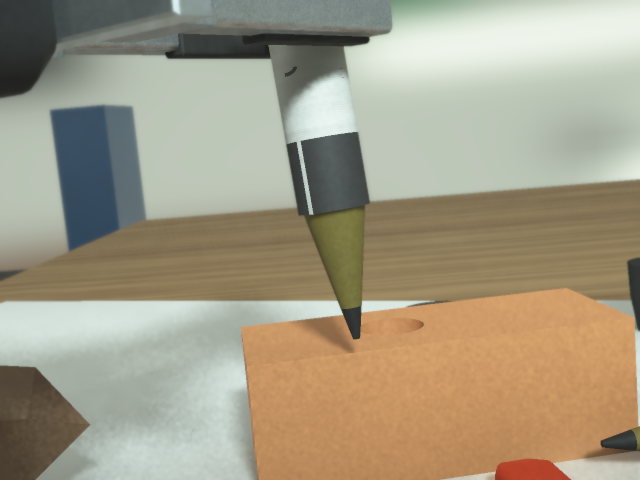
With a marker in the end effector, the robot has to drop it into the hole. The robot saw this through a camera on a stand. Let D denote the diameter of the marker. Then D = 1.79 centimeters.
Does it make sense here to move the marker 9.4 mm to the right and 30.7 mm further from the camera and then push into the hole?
Not yet. Swing the marker's upper end 5 deg to the right and 3 deg nearer to the camera, pivoting on its lower end. Then make that move, and push it straight in.
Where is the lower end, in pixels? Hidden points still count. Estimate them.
(356,338)
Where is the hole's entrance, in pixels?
(390,326)
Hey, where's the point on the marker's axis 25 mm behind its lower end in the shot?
(339,239)
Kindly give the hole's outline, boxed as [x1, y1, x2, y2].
[358, 318, 423, 335]
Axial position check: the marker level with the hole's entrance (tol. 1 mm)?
No
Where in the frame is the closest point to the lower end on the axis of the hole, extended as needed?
(389,307)
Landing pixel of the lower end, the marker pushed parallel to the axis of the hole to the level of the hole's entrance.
(358,359)
